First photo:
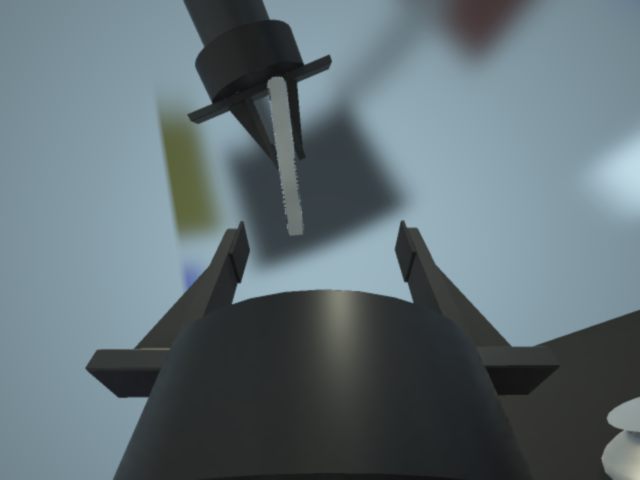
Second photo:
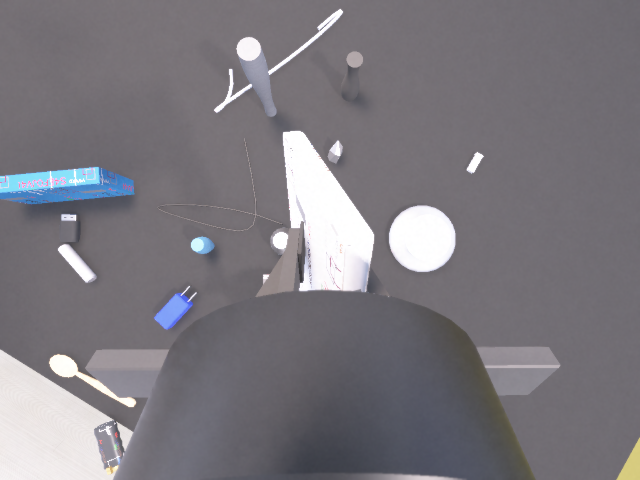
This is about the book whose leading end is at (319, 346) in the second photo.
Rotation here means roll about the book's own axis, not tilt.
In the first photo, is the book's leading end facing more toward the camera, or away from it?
toward

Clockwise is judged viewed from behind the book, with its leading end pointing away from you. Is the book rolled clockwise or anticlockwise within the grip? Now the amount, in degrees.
anticlockwise, 16°

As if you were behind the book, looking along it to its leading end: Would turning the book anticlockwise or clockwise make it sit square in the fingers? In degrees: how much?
clockwise, 16°
